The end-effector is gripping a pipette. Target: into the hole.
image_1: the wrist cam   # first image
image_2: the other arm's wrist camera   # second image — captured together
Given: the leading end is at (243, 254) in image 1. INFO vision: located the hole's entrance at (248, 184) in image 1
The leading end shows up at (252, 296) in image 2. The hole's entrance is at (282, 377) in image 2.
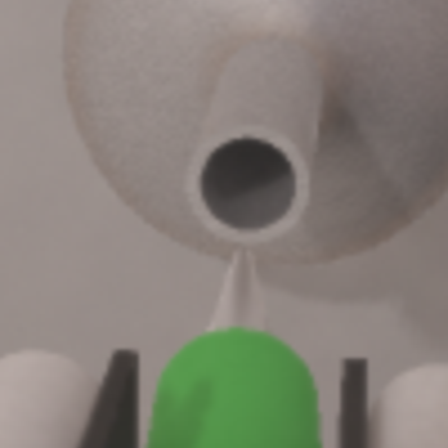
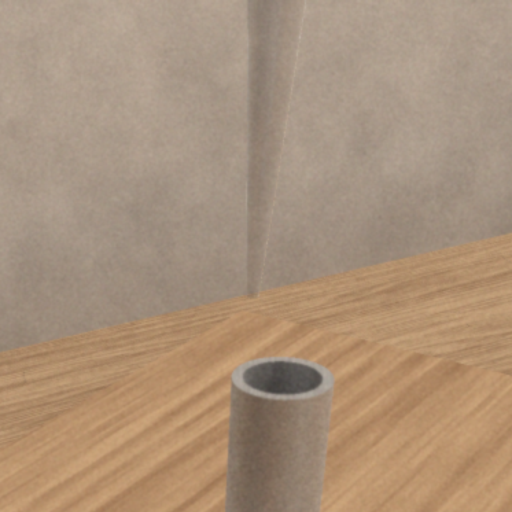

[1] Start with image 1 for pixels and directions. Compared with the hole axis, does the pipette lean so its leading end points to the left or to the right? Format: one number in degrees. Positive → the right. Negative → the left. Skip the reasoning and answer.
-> -3

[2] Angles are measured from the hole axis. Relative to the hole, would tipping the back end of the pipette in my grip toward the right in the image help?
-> No

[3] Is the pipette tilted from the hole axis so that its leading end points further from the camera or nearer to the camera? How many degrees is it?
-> 3° further

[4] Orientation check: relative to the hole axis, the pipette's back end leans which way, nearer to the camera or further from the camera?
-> nearer

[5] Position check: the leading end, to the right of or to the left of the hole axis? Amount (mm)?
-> 1 mm right

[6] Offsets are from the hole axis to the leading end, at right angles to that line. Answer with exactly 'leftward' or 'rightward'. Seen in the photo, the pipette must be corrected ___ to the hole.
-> leftward

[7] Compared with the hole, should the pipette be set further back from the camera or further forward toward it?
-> Further forward

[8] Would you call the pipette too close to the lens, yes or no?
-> No
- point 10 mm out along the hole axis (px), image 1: (241, 211)
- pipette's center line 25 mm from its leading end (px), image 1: (239, 328)
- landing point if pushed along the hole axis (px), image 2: (248, 371)
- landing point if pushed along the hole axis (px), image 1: (249, 226)

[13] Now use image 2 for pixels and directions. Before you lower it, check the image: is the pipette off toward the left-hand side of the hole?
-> Yes

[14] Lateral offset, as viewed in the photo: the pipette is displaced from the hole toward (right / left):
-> Left
